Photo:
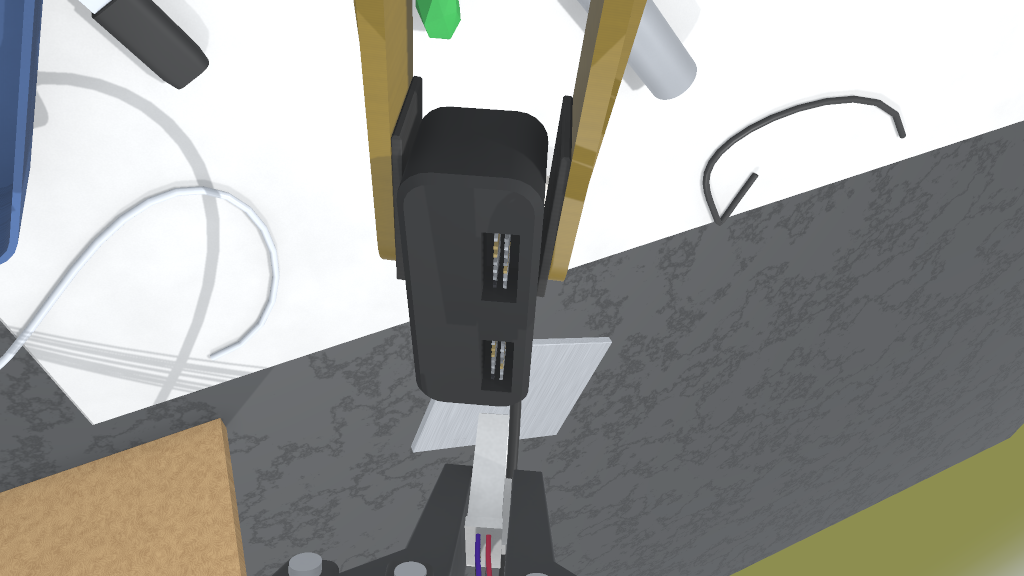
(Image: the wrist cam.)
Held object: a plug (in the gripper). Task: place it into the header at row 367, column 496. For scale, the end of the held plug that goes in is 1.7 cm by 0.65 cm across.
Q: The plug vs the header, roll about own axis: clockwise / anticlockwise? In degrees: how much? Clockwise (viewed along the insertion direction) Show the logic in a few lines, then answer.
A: Across its tip, its midline runs from (479, 433) to (508, 435)
Matched to the header, that would run from (479, 433) to (508, 435)
So it's rolled about 0°
Answer: 0°
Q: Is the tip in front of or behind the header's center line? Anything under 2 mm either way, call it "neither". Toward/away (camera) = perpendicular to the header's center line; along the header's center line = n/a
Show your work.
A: Tip at (493, 434), header at (496, 367)
Gap along the axis ≈ 10.0 mm
Pushed straight in, it lands at (497, 398)
Its miss has a component of 30.4 px away from the viewer
Scale that way ≈ 2.69 px/mm
Offset = 30.4 / 2.69 = 11.3 mm
Answer: behind
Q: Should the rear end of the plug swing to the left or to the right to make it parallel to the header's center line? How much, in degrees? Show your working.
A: Tip at (493, 434)
20 mm back along its center line: (485, 520)
If it were straight, that would be at (484, 519)
The difference has a component of 1.6 px to the right
At about 4.96 px/mm, that's 1.6 / 4.96 = 0.3 mm
Its rear end leans asin(0.3 / 20) = 1° that way, so its tip points to the left
Answer: left, 1°
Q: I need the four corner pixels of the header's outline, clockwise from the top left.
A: (480, 339), (514, 342), (511, 392), (480, 390)
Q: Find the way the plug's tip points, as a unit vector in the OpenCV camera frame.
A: [0.06, -0.71, 0.70]
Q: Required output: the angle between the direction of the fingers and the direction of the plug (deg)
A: 35°
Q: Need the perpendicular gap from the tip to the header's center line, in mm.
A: 11.4 mm
